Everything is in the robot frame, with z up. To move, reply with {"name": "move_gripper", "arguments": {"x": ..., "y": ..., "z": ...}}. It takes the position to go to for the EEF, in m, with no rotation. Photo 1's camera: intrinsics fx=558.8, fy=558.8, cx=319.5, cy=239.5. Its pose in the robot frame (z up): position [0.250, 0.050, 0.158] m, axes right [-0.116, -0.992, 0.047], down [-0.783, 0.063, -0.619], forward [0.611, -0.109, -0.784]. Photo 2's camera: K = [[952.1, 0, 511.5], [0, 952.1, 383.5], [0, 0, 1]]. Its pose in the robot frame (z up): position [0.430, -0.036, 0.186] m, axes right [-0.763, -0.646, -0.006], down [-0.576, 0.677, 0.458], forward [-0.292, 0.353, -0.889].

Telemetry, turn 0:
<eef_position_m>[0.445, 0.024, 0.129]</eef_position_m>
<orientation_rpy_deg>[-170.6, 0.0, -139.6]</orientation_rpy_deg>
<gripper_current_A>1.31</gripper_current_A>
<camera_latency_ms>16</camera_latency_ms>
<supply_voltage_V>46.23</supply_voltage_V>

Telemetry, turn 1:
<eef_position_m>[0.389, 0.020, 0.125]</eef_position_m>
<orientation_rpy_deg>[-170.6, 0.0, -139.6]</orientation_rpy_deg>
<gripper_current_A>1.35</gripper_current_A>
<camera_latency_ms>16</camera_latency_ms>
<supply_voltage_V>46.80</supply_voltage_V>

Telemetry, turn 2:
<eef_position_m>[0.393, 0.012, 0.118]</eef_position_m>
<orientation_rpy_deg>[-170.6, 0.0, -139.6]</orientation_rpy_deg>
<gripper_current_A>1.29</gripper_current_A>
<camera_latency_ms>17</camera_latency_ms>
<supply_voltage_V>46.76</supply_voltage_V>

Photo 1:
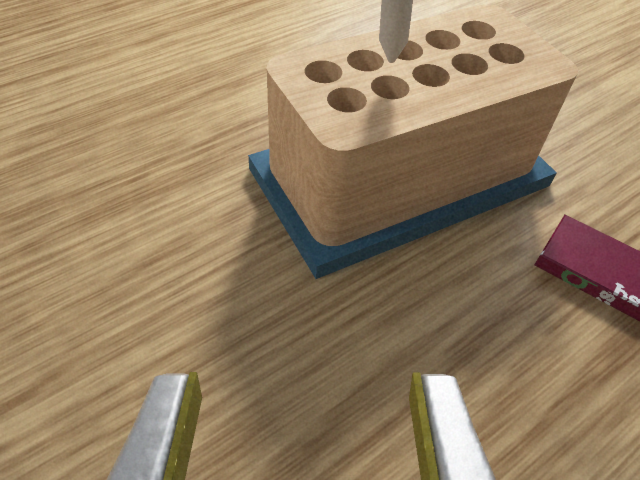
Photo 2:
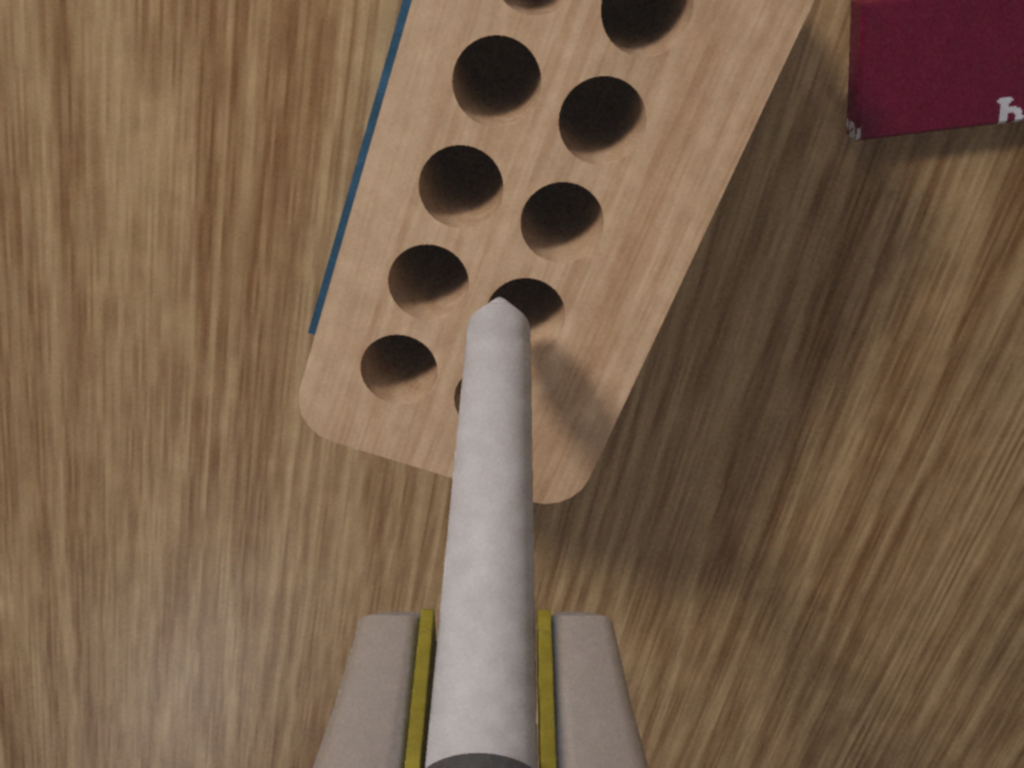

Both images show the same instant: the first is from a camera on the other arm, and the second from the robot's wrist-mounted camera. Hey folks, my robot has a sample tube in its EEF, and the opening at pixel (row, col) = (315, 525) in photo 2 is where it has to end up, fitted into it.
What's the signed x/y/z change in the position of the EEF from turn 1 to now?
[0.004, -0.008, -0.007]
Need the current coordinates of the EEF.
[0.393, 0.012, 0.118]
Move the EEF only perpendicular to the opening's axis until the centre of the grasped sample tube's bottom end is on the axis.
{"name": "move_gripper", "arguments": {"x": 0.387, "y": 0.013, "z": 0.118}}
